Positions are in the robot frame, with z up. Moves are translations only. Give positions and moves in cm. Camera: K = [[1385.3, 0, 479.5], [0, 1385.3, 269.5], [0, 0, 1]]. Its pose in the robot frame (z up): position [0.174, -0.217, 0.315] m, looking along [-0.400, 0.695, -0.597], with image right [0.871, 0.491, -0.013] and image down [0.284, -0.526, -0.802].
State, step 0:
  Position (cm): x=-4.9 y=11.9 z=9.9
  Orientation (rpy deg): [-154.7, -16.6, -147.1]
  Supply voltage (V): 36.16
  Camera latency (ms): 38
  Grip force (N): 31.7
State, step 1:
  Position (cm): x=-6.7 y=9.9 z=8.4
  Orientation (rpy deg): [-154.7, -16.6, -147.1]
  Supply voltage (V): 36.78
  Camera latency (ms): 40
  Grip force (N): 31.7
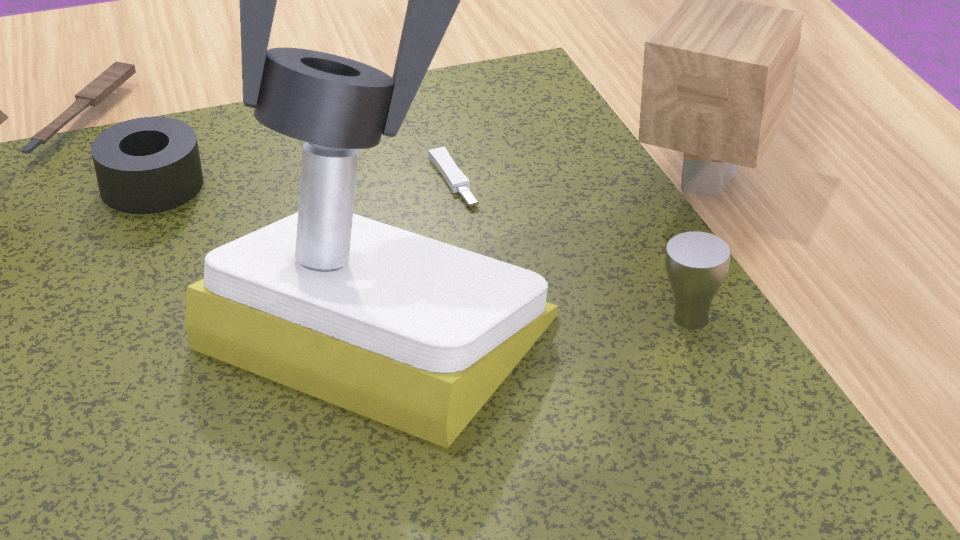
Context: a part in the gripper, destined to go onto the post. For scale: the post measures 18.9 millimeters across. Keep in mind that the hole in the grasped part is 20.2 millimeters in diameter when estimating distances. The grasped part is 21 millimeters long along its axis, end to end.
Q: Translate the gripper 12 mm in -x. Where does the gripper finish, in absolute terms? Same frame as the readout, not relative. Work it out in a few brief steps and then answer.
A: Now at x=-6.7 y=9.9 z=8.4
Move by x=-1.2 y=0.0 z=0.0
x: -6.7 - 1.2 = -7.9
y: 9.9 + 0.0 = 9.9
z: 8.4 + 0.0 = 8.4
Answer: x=-7.9 y=9.9 z=8.4
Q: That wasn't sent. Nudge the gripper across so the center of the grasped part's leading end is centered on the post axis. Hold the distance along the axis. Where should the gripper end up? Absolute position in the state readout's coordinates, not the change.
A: x=-6.7 y=10.8 z=8.2
